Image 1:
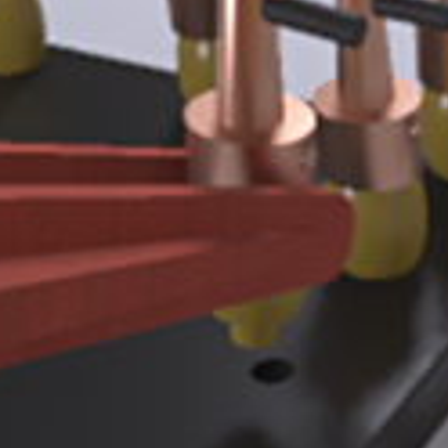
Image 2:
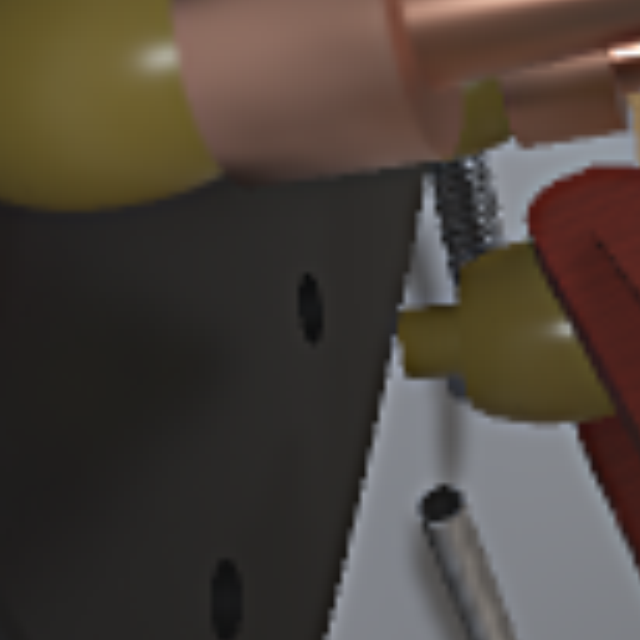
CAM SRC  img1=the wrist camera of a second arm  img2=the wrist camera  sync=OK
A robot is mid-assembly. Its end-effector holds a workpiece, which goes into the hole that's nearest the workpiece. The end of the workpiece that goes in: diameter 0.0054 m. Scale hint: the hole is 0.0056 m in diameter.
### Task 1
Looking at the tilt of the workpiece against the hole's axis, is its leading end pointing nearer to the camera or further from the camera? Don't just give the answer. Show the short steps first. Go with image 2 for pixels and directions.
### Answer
If it were straight, the workpiece would be seen about 74° from end-on
It's seen about 80° from end-on
Its tail end leans 80 - 74 = 6° further from the camera, so its leading end points nearer to the camera
Answer: nearer

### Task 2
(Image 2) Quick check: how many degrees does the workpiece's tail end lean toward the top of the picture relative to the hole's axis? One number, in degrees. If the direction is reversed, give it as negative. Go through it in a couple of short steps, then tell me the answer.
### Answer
Leading end at (405, 344)
10 mm back along its center line: (538, 331)
If it were straight, that would be at (536, 329)
The difference has a component of 2.7 px toward the bottom of the picture
At about 13.84 px/mm, that's 2.7 / 13.84 = 0.2 mm
Its tail end leans asin(0.2 / 10) = 1° that way, so its leading end points toward the top of the picture
Answer: -1

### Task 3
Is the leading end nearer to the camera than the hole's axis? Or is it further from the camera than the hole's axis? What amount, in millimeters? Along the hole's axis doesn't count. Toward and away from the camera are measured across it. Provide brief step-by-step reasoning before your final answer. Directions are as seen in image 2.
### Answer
Image 2: leading end at (405, 344), hole at (310, 309)
Image 1: leading end at (254, 337), hole at (272, 370)
Let g be the gap along the axis, d the offset away from image 2's camera, and s the offset downward in image 2
s ≈ 3.5 mm
In image 2 it looks 6.7 mm out along the axis: 0.95 g + 0.32 d = 6.7
In image 1 it looks -1.6 mm across the axis (right is positive): 0.97 d + 0.26 s = -1.6
Solving: g = 7.9 mm, d = -2.6 mm
Answer: 2.6 mm nearer
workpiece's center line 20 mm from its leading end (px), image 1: (251, 185)
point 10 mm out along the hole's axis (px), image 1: (263, 302)
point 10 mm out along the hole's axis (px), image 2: (435, 294)
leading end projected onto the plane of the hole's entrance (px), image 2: (304, 355)
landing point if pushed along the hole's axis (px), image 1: (262, 391)

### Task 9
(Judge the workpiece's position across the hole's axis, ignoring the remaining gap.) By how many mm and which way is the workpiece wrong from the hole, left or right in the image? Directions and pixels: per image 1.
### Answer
1.6 mm left

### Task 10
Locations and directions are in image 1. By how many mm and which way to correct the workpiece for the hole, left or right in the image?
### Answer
1.6 mm right

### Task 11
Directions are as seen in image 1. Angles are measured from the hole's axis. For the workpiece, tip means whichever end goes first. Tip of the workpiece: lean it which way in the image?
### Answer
Right

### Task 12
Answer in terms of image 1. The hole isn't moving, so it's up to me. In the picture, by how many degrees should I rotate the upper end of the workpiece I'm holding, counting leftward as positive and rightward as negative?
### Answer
6°
